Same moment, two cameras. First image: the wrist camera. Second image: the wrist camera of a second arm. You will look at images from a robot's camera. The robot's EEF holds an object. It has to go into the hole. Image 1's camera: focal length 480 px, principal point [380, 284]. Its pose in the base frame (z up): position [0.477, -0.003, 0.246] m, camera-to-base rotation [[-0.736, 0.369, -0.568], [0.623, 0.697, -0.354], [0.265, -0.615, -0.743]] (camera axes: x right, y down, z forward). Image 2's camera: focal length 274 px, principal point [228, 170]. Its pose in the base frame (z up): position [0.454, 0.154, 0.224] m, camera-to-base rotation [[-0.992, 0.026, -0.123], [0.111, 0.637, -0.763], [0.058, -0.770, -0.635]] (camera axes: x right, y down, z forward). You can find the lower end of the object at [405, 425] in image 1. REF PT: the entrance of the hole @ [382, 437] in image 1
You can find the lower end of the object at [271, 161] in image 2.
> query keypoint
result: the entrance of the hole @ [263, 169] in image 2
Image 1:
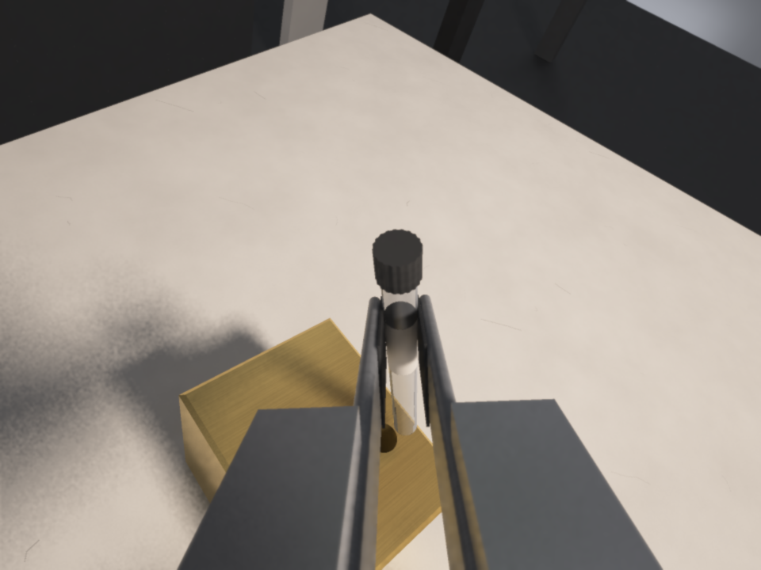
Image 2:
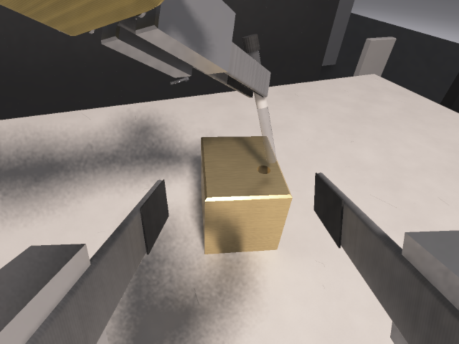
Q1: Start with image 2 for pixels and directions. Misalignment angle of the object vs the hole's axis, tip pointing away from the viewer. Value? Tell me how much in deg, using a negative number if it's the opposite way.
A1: -5

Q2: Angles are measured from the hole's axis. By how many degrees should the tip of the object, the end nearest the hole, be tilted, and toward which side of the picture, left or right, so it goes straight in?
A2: 18° to the left

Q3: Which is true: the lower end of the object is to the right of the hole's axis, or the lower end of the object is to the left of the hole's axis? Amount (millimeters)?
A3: 5.4 mm right

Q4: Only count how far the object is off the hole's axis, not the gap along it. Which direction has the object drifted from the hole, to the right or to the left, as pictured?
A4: It has drifted to the right.

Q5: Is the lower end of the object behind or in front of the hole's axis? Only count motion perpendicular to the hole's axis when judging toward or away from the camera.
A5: In front

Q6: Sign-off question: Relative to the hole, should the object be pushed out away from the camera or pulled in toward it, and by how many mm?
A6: Out away from the camera, 1.3 mm
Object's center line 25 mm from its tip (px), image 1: [404, 396]
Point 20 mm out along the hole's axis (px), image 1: [397, 416]
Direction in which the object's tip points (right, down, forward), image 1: [0.06, 0.61, 0.79]
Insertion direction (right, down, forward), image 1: [-0.27, 0.61, 0.74]
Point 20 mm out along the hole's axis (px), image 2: [267, 151]
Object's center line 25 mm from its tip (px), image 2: [267, 134]
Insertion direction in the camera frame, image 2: [-0.06, 0.77, 0.63]
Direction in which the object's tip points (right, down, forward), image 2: [0.23, 0.84, 0.50]
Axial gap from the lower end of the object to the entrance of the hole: 11.8 mm
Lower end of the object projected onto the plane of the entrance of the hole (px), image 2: [269, 171]
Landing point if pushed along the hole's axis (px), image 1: [396, 437]
